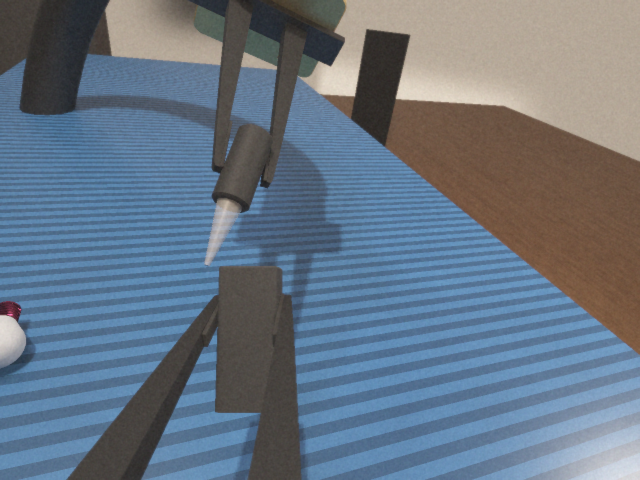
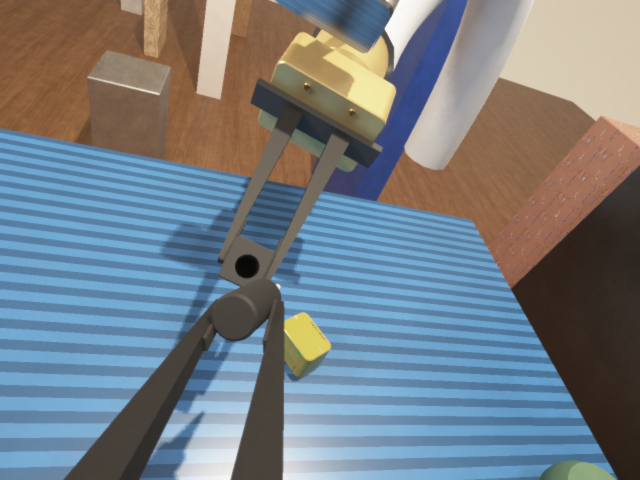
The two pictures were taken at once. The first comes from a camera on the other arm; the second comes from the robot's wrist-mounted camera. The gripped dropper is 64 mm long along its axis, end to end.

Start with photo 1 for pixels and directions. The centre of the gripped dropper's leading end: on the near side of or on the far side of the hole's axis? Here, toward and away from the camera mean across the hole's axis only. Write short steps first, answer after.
Leading end at (206, 265), hole at (251, 267)
Gap along the axis ≈ 0.8 mm
Pushed straight in, it lands at (206, 267)
Its miss has a component of 0.7 px to the far side
Scale that way ≈ 0.11 px/mm
Offset = 0.7 / 0.11 = 6.4 mm
Answer: Far side
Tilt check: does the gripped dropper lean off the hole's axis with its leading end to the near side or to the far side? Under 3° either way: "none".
Near side
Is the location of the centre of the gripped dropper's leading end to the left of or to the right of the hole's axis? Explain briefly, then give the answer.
Leading end at (206, 265), hole at (251, 267)
Gap along the axis ≈ 0.8 mm
Pushed straight in, it lands at (206, 267)
Its miss has a component of 45.1 px left
Scale that way ≈ 2.66 px/mm
Offset = 45.1 / 2.66 = 17.0 mm
Answer: Left
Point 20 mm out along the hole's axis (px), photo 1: (252, 215)
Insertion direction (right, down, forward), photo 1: [0.00, 0.99, -0.11]
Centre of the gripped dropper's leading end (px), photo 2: (278, 286)
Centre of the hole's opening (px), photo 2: (247, 266)
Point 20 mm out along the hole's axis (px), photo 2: (248, 264)
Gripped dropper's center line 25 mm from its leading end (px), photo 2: (264, 296)
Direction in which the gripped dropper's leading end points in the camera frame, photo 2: [0.13, -0.04, 0.99]
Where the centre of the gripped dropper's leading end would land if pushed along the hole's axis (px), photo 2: (278, 286)
